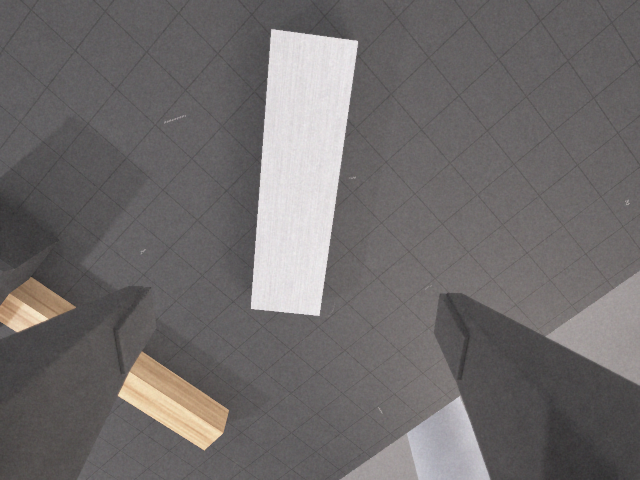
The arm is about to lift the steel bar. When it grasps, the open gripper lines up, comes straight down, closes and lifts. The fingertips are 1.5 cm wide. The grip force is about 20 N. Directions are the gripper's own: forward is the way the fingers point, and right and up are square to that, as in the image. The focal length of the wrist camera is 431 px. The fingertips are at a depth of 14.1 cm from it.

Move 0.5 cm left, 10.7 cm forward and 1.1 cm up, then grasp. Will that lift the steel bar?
No

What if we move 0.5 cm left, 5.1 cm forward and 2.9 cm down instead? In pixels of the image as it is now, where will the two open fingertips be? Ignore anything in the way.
(189, 305) and (388, 309)
